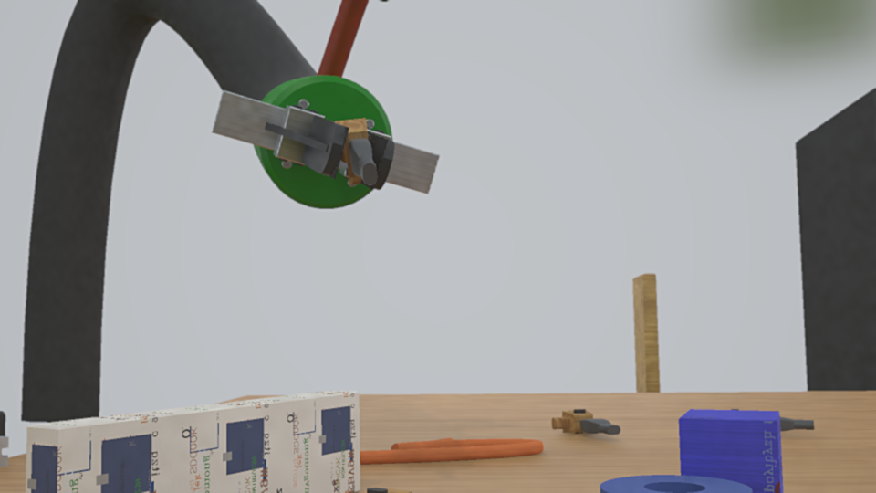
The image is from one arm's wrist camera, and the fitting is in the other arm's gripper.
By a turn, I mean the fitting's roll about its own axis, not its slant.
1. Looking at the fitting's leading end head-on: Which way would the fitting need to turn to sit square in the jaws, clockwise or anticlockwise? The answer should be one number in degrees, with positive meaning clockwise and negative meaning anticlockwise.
23
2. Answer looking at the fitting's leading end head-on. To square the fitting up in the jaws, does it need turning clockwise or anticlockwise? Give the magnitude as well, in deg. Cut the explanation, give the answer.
23° clockwise
